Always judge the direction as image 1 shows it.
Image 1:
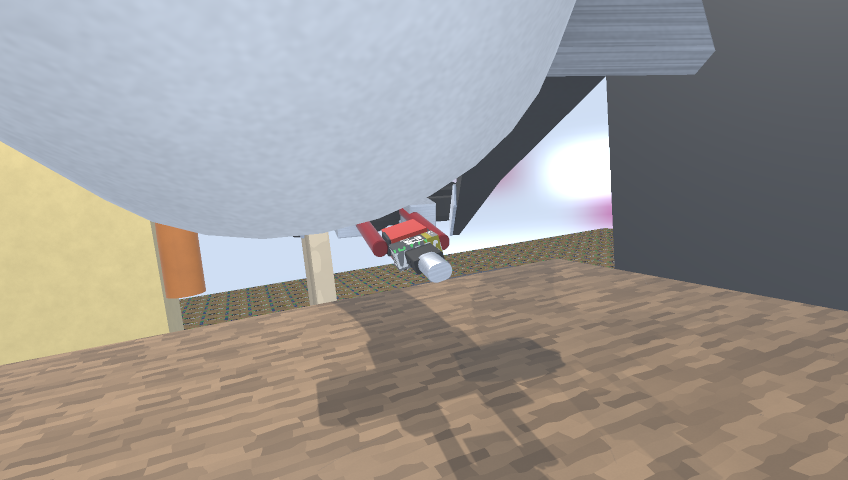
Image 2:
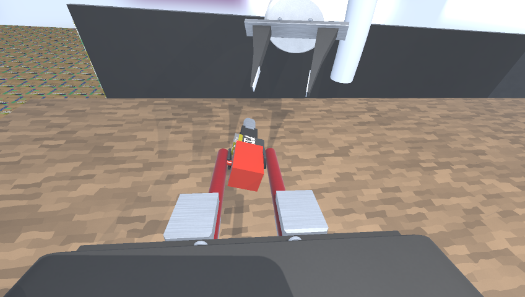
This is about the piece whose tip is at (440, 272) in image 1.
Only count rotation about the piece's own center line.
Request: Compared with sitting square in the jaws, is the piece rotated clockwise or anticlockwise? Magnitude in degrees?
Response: 14° anticlockwise
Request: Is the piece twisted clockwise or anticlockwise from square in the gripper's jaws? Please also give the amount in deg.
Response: 14° anticlockwise
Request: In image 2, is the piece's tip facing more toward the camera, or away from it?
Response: Away
